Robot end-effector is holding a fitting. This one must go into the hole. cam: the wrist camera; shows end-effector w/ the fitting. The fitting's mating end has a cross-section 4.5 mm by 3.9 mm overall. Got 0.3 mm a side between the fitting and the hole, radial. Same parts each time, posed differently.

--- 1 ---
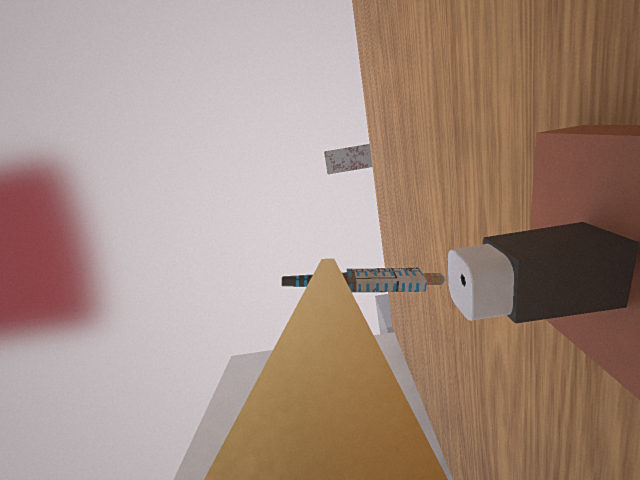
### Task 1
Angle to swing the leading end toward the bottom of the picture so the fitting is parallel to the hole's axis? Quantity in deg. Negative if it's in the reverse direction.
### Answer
-7.6
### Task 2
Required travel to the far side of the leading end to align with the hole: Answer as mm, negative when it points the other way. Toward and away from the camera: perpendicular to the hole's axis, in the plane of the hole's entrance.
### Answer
0.5
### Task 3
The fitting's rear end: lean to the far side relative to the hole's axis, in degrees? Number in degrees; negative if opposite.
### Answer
-2.9
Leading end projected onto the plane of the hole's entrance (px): [462, 276]

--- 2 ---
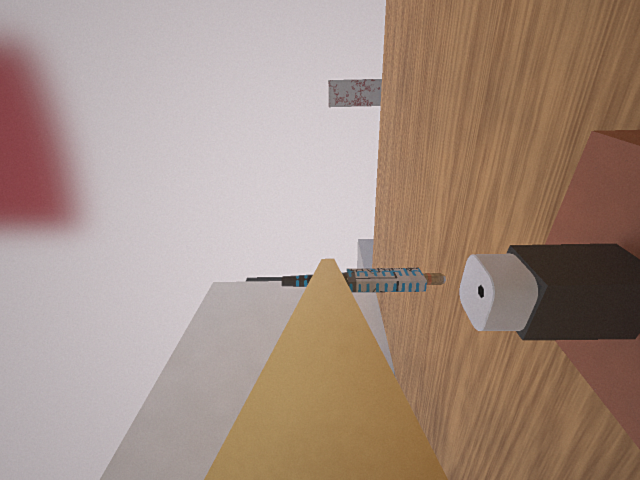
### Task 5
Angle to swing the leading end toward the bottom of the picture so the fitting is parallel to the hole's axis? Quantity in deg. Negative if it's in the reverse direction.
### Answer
0.0
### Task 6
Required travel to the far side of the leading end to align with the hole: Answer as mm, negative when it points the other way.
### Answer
-5.8
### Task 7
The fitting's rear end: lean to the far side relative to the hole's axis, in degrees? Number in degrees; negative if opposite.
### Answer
0.0
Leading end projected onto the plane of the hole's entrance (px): [472, 278]

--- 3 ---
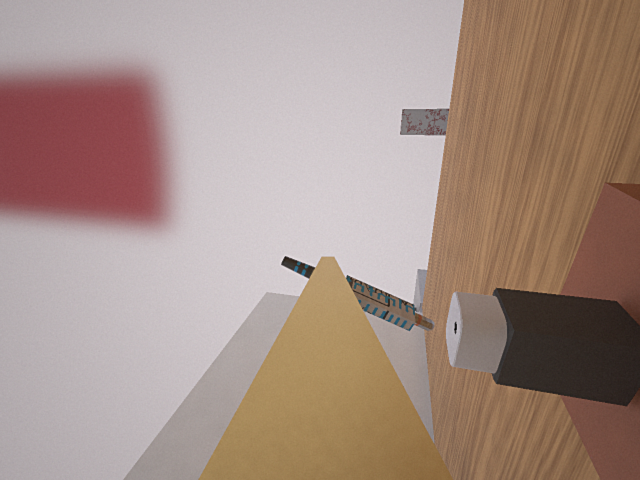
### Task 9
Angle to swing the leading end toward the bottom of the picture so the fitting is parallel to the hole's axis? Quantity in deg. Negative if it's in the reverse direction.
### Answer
-15.8
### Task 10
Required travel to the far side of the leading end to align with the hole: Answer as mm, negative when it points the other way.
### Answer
1.0
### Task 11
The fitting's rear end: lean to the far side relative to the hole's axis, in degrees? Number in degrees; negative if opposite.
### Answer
-14.1
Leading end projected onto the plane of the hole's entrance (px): [456, 330]

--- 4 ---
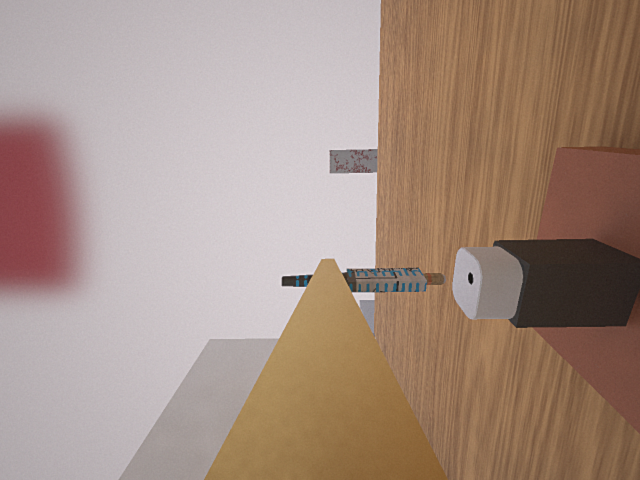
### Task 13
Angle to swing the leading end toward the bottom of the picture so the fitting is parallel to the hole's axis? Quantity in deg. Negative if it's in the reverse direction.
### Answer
0.0
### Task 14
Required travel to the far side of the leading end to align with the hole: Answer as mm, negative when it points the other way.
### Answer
0.0
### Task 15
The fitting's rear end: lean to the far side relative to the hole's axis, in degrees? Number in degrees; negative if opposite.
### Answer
0.0
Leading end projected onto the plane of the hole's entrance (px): [470, 278]

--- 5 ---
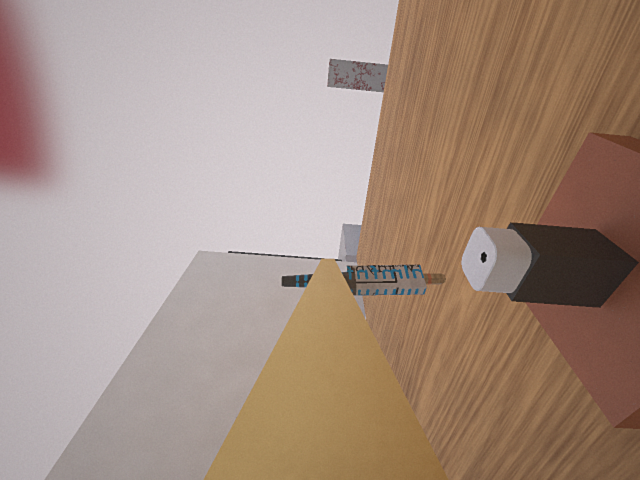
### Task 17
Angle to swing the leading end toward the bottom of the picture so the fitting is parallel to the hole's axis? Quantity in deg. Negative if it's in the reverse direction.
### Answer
5.3
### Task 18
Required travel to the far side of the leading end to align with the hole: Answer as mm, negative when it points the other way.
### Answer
12.5
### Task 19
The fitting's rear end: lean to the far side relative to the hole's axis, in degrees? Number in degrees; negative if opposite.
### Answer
3.7
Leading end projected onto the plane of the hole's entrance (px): [500, 282]

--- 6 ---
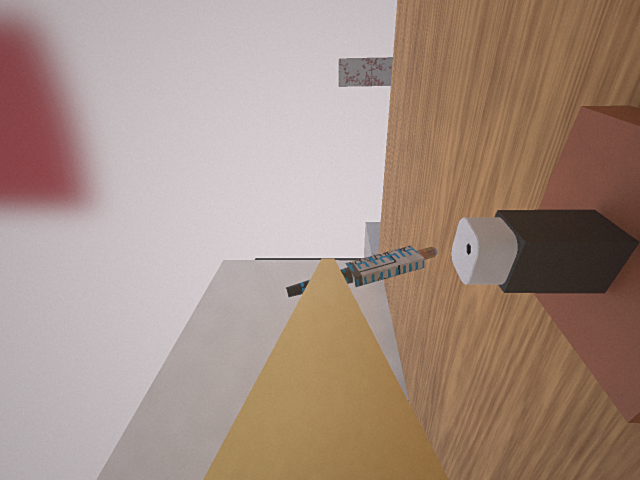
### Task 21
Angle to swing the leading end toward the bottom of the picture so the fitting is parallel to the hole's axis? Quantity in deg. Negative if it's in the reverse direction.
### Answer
14.5
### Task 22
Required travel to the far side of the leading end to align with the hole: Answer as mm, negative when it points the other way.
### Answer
1.0
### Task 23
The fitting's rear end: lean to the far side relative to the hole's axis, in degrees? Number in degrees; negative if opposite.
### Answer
-11.5
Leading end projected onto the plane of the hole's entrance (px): [469, 251]

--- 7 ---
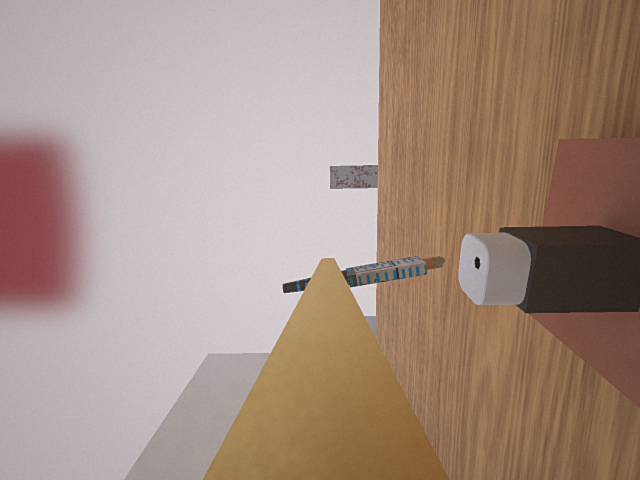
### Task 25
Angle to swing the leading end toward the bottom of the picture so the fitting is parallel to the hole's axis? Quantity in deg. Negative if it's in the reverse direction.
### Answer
8.9
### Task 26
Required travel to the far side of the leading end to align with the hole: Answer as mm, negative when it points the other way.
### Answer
-1.3
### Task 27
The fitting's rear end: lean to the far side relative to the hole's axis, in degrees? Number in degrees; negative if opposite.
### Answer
1.6
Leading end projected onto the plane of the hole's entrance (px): [475, 260]

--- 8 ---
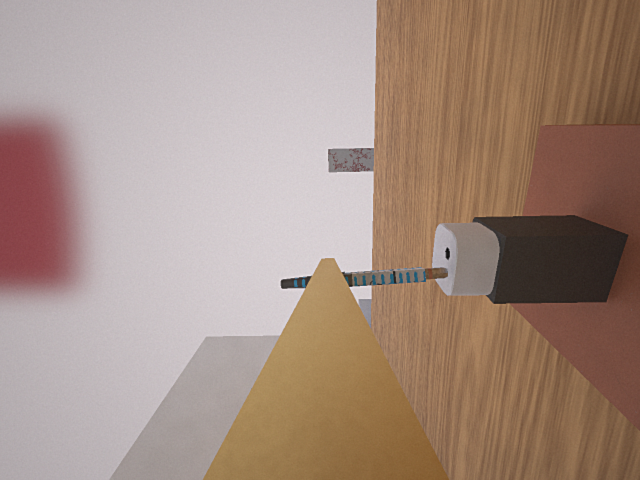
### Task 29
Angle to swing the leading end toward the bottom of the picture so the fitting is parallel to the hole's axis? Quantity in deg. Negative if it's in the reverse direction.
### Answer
3.5
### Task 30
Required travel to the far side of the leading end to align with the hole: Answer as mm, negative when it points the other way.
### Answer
2.5
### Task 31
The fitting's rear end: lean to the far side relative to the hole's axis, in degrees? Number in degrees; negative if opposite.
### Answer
8.4
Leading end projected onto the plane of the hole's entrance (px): [451, 272]
